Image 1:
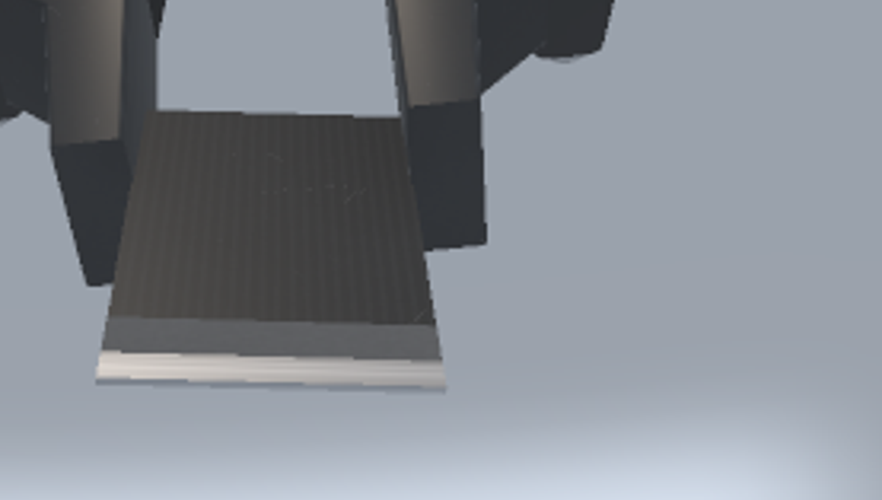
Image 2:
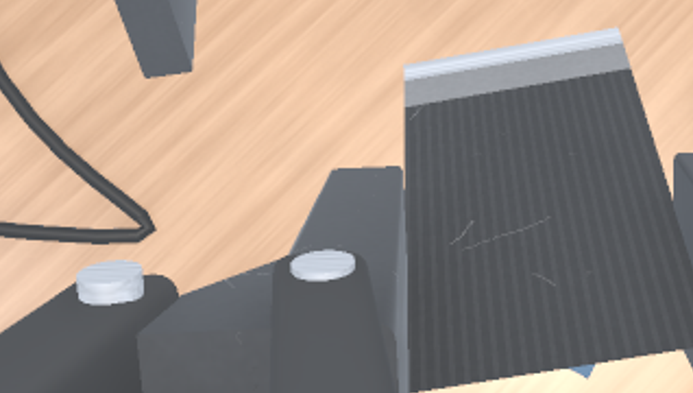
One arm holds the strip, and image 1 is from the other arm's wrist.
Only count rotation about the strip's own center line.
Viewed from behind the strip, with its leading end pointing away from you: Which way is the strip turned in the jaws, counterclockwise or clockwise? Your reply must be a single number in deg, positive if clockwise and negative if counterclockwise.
-8.6
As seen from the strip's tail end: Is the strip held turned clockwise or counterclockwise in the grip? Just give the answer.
Counterclockwise
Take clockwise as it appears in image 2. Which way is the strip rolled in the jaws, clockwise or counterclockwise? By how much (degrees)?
Counterclockwise, 8.6°
